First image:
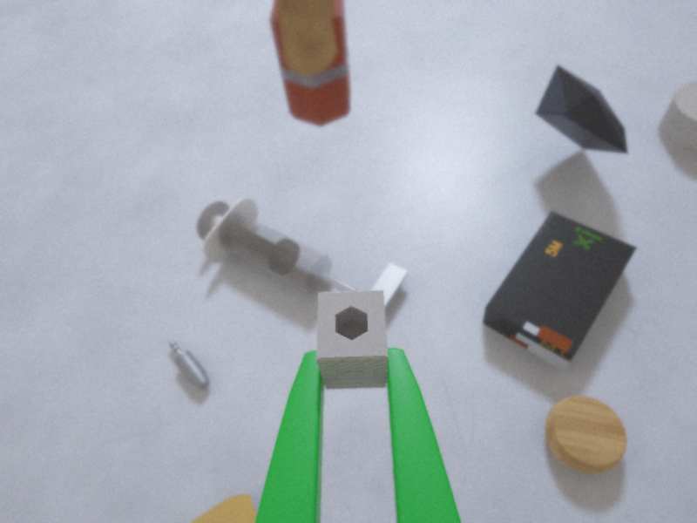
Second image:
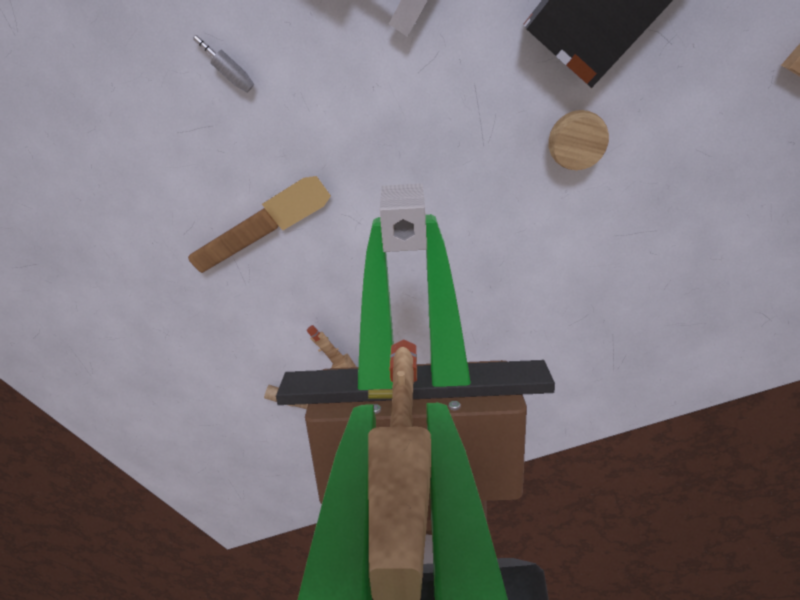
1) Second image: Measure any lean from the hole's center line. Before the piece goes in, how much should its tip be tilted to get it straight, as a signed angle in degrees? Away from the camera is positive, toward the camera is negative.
-3°
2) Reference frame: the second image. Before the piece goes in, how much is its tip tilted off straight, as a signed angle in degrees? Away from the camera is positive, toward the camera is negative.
+3°
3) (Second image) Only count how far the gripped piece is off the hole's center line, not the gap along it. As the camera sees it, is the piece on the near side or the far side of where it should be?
the far side
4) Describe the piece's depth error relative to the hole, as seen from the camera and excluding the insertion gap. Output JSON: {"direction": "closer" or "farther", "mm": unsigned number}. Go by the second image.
{"direction": "farther", "mm": 3.7}
